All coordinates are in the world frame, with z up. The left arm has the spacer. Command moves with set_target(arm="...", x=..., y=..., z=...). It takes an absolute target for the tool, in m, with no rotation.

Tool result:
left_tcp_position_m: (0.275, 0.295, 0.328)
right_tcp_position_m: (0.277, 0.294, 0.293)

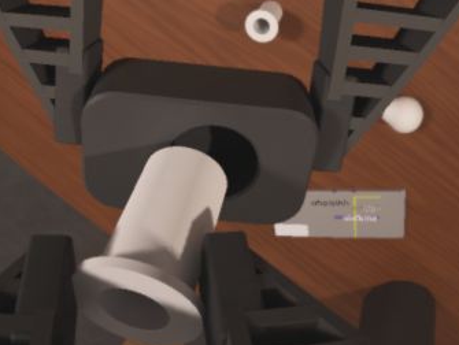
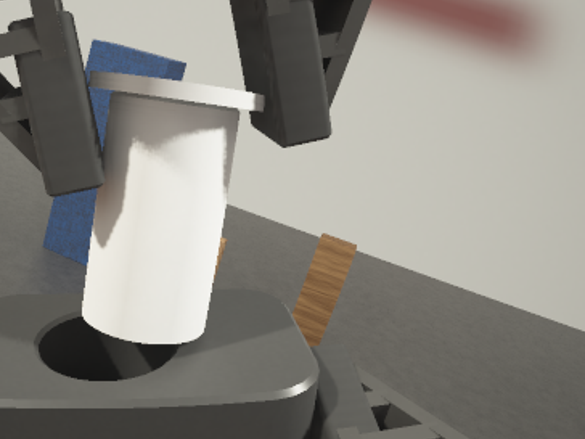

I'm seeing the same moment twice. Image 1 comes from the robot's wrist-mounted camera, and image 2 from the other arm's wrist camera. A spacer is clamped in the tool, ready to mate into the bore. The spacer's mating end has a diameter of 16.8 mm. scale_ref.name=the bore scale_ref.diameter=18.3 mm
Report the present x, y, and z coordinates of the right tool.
(0.277, 0.294, 0.293)
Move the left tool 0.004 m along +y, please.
set_target(arm="left", x=0.275, y=0.299, z=0.328)
